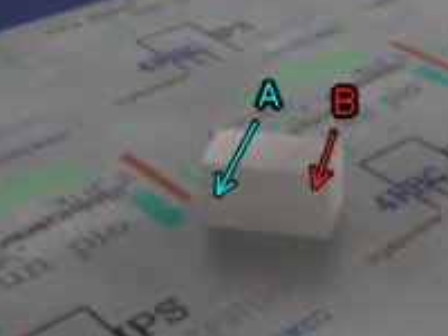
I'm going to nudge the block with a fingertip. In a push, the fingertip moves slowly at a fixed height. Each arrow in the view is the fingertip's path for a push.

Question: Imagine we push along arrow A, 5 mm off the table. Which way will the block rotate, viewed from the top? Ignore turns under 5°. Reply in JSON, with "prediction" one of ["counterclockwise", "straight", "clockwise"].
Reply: {"prediction": "counterclockwise"}
